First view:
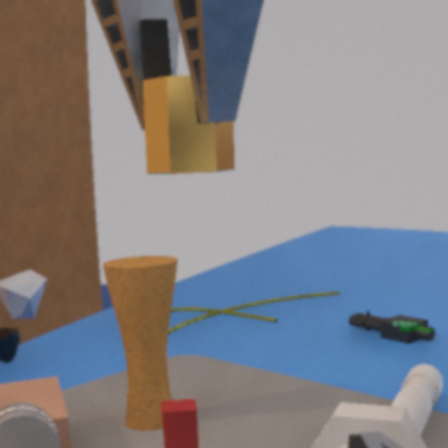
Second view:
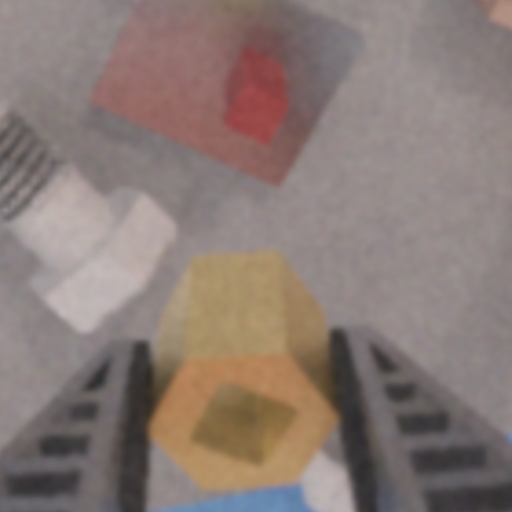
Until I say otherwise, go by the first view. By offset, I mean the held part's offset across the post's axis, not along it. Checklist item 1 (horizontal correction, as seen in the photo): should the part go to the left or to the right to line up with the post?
Left
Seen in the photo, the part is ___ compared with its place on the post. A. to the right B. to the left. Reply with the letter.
A
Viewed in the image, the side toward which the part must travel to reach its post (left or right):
Left
